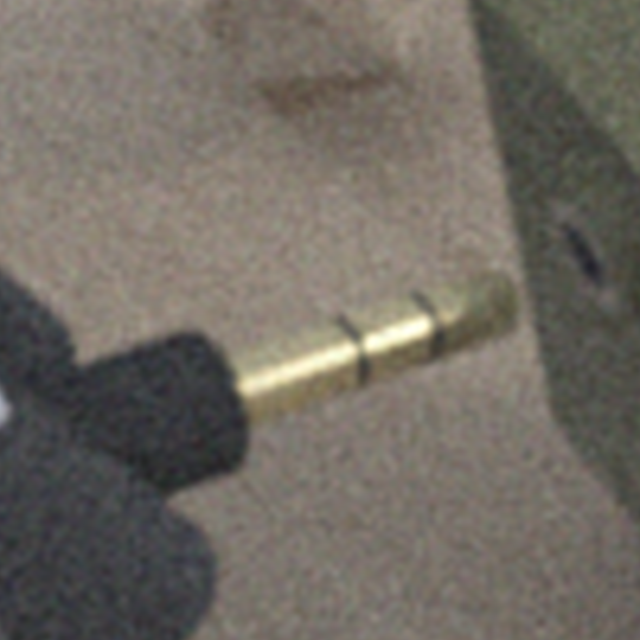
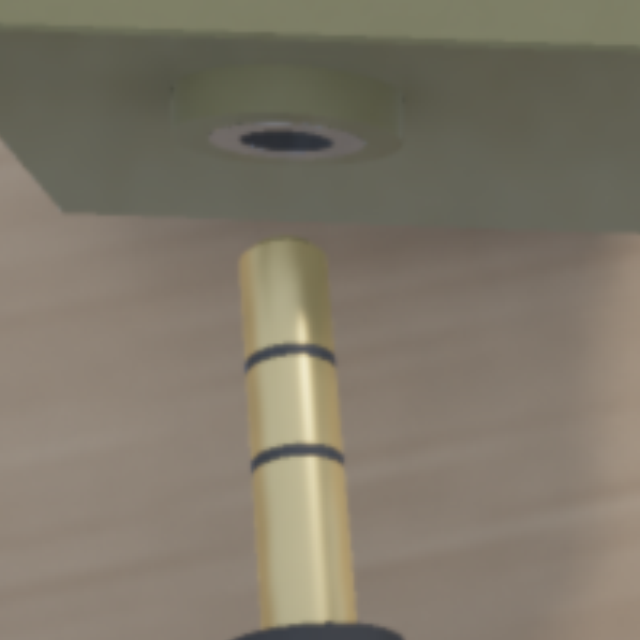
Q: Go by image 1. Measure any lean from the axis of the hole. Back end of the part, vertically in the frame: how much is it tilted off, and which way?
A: 7°, up

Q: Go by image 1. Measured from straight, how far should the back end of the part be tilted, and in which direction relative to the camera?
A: 20°, away from the camera

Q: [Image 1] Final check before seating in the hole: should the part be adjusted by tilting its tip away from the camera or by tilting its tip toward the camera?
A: It should be adjusted by tilting its tip 20° toward the camera.

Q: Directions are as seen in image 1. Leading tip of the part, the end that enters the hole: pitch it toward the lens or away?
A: Toward the lens
